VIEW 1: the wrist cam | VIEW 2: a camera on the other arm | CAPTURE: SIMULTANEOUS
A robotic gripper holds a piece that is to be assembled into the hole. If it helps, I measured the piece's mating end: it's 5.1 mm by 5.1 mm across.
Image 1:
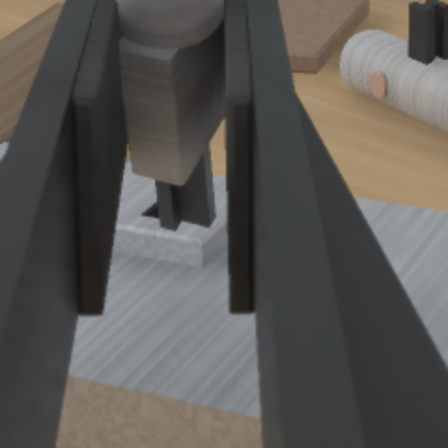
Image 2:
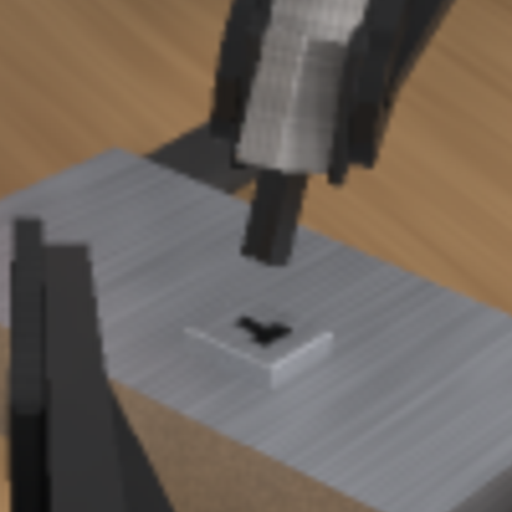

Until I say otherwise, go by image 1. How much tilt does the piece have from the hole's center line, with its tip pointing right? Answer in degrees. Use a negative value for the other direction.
3

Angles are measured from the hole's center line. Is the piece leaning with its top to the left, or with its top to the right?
Top to the left

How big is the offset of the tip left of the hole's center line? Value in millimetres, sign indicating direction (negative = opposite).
-1.8

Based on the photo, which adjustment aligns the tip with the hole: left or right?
left

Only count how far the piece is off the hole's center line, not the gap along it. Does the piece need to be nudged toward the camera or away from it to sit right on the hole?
Away from it

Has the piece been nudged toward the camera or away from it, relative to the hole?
Toward it

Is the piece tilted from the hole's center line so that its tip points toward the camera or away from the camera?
away

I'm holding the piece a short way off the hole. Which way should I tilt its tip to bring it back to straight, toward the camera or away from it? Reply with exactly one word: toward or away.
toward
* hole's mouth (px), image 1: (175, 209)
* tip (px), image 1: (191, 217)
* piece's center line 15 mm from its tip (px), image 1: (181, 113)
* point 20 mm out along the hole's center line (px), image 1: (169, 42)
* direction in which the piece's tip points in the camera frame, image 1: [0.06, 0.79, 0.61]
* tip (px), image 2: (260, 260)
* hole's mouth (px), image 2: (258, 329)
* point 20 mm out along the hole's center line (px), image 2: (281, 179)
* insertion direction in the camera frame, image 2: [-0.09, 0.88, 0.47]
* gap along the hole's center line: 3.6 mm
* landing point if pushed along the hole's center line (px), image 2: (256, 286)
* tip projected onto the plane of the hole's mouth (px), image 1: (192, 248)
